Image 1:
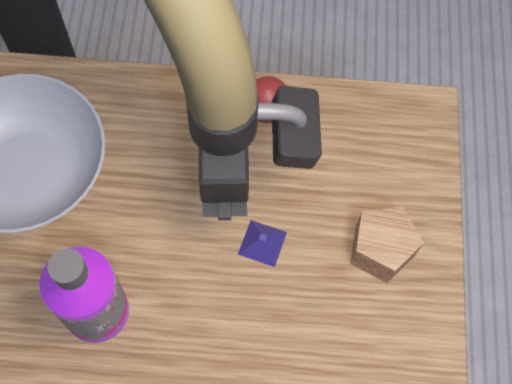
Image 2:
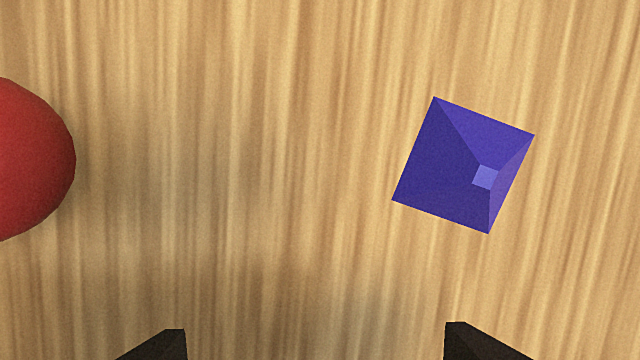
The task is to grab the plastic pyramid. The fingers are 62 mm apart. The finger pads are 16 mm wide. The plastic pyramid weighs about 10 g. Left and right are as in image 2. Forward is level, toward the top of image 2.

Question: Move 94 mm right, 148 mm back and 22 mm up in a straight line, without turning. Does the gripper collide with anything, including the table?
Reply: Yes
